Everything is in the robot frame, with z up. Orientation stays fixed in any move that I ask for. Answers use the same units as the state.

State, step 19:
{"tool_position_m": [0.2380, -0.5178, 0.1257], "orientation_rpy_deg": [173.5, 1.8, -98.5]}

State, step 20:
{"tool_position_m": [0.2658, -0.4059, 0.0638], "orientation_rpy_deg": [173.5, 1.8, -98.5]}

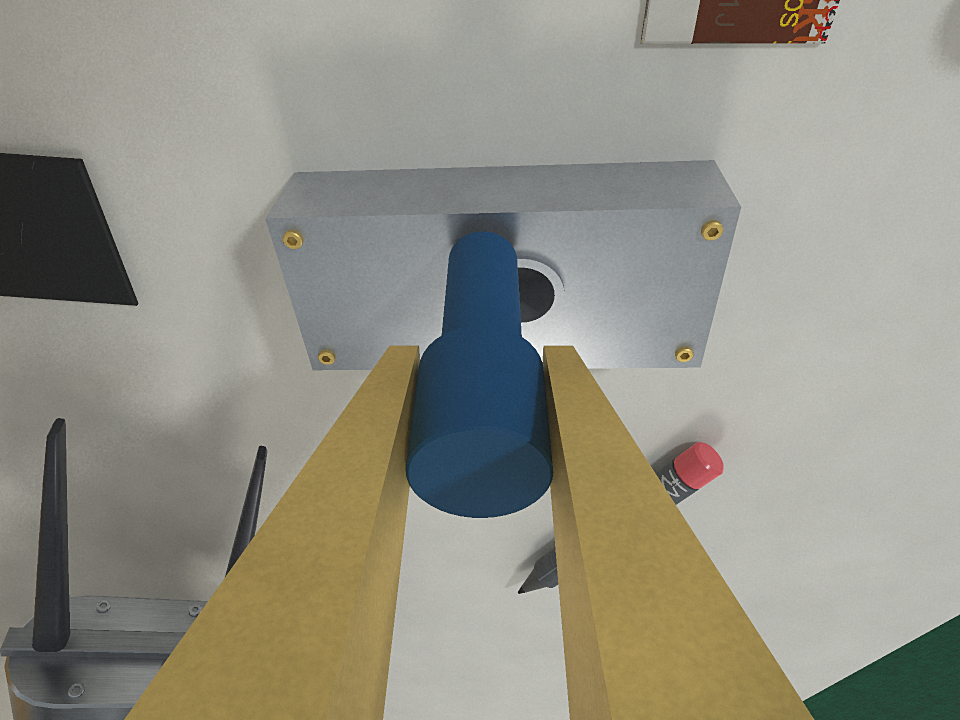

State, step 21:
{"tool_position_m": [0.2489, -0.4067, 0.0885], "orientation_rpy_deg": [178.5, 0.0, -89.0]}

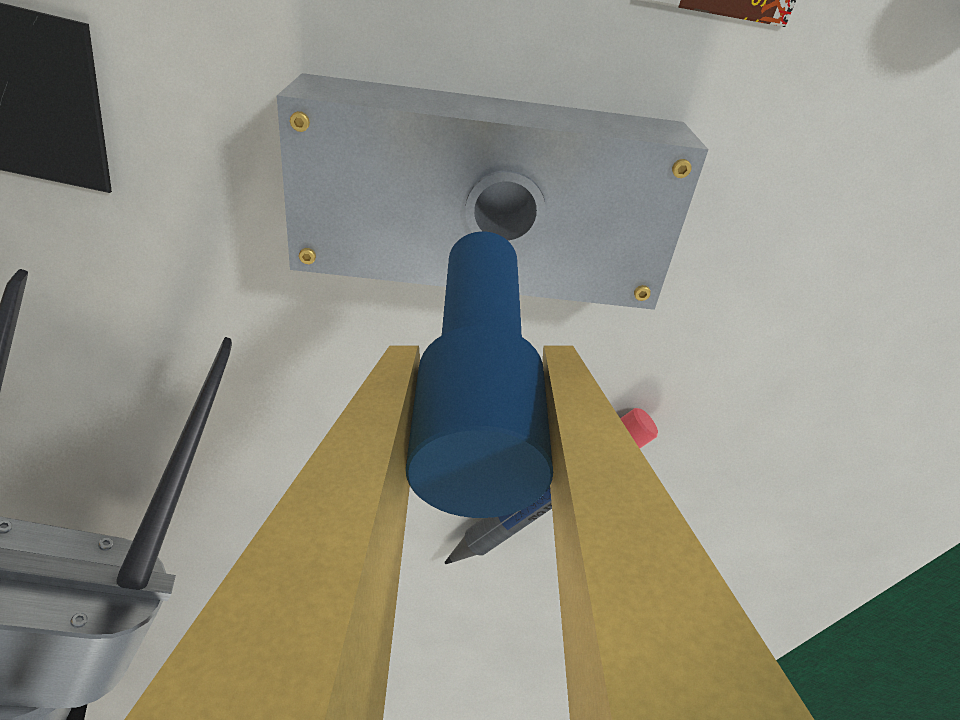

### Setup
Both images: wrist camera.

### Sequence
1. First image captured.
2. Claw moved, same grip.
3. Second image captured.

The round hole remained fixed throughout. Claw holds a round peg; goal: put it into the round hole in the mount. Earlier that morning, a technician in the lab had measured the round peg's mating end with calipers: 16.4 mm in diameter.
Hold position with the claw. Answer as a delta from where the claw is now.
[0.0000, 0.0000, 0.0000]
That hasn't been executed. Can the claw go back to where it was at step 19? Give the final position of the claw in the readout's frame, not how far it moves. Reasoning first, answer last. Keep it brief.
Now at [0.2489, -0.4067, 0.0885]
Move by [-0.0109, -0.1111, 0.0372]
x: 0.2489 - 0.0109 = 0.2380
y: -0.4067 - 0.1111 = -0.5178
z: 0.0885 + 0.0372 = 0.1257
Answer: [0.2380, -0.5178, 0.1257]
